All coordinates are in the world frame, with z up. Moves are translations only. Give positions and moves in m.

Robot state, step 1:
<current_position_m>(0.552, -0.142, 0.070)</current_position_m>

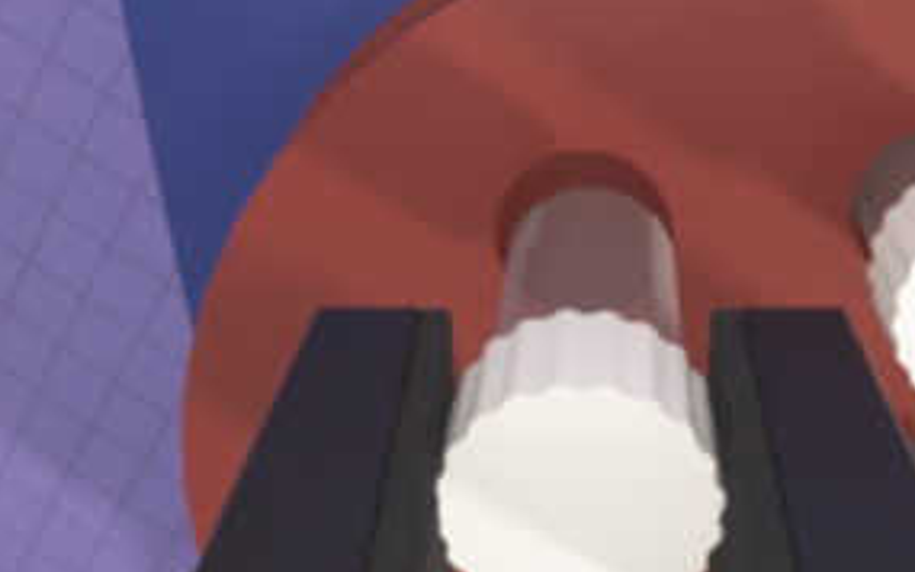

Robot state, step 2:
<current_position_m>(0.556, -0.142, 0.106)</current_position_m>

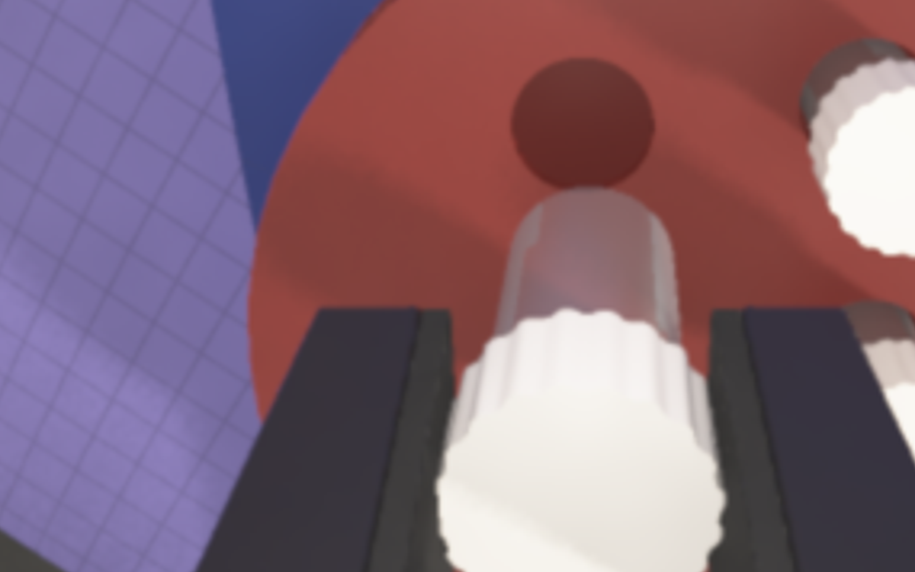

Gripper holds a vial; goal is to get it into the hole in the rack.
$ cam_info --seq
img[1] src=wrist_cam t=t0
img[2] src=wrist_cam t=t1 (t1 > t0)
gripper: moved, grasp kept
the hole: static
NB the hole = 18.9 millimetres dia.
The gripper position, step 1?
(0.552, -0.142, 0.070)
